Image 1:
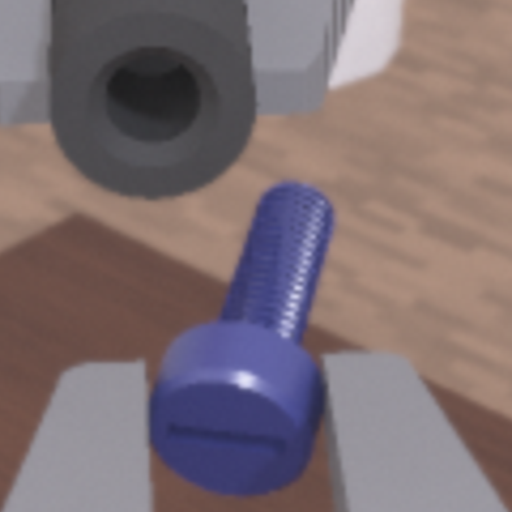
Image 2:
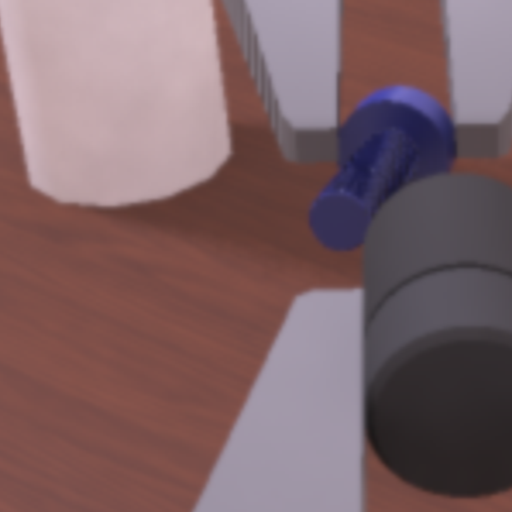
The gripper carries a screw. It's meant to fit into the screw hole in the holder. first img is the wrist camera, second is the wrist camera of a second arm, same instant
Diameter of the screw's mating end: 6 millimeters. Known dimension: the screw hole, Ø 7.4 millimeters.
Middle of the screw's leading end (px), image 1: [296, 212]
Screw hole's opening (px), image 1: [153, 107]
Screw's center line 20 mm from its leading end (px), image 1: [240, 394]
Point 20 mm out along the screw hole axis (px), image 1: [158, 235]
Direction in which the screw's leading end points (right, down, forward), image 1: [0.23, -0.66, 0.72]
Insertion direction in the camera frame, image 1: [-0.02, -0.54, 0.84]
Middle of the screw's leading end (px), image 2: [339, 222]
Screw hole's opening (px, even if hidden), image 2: [456, 254]
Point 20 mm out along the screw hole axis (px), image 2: [447, 144]
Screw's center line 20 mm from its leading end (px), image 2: [393, 153]
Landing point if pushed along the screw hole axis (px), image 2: [338, 290]
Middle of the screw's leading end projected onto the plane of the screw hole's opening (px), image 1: [286, 139]
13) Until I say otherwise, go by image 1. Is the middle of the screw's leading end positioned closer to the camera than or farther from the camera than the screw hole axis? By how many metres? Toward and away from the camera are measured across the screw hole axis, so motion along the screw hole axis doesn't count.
Farther, 0.0038 m
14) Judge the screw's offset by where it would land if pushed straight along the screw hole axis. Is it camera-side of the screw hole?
No.
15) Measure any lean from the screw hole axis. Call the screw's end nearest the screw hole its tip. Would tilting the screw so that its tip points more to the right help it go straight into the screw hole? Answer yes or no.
no
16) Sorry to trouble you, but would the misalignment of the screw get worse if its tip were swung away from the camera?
No
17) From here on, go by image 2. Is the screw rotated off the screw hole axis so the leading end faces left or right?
Left
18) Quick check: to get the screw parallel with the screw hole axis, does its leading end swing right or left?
Right
